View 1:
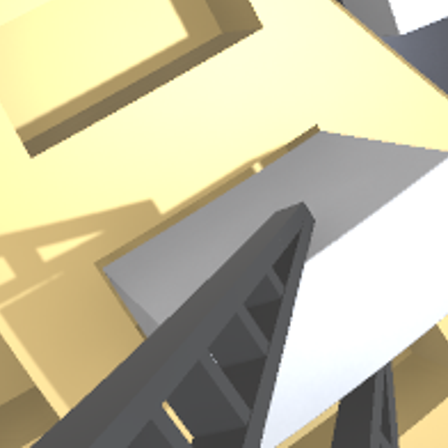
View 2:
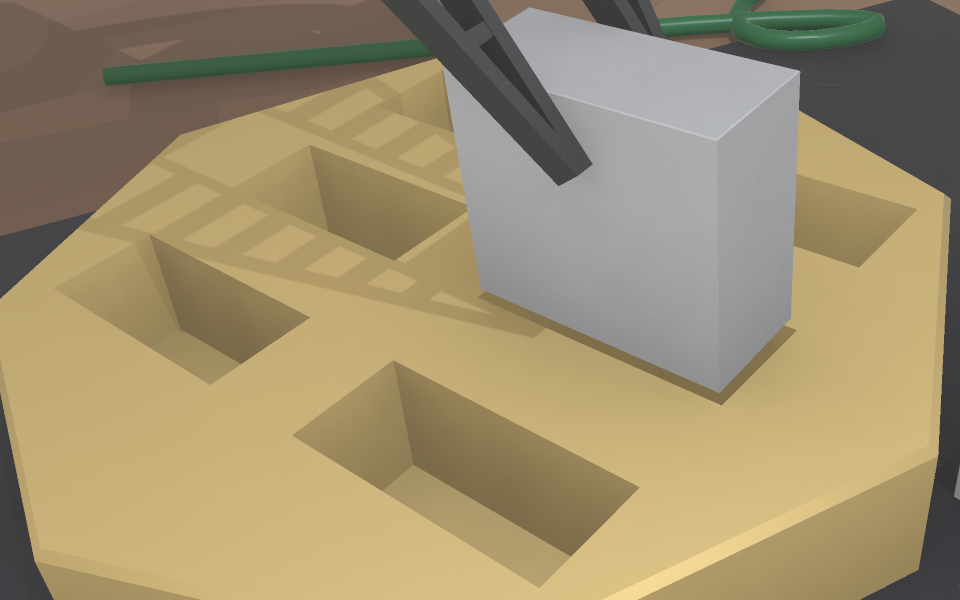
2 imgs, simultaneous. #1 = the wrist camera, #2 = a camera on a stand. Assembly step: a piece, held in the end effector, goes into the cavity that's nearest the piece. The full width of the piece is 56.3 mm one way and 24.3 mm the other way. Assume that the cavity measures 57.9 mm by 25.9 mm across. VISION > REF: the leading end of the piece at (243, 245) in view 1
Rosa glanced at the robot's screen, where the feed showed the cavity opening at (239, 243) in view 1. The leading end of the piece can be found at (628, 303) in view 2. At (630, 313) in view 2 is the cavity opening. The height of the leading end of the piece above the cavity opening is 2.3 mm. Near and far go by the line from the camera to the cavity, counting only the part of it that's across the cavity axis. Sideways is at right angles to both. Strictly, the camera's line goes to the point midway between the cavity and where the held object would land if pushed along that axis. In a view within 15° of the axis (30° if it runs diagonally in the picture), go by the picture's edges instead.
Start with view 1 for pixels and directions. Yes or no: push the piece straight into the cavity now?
No. Tilt the piece's back end 2 degrees to the near side, pivoting on its leading end. Then slide it straight in.
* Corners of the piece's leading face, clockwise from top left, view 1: (101, 268), (321, 130), (371, 219), (163, 361)
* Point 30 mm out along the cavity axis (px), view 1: (296, 268)
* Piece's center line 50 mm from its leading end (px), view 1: (358, 302)
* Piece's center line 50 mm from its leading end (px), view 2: (612, 72)
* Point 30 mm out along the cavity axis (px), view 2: (625, 180)
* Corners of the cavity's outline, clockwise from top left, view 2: (477, 297), (556, 238), (796, 330), (721, 405)
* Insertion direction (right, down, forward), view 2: [0.11, 0.80, 0.58]
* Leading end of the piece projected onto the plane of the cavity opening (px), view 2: (629, 313)
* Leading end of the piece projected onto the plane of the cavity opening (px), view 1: (239, 243)
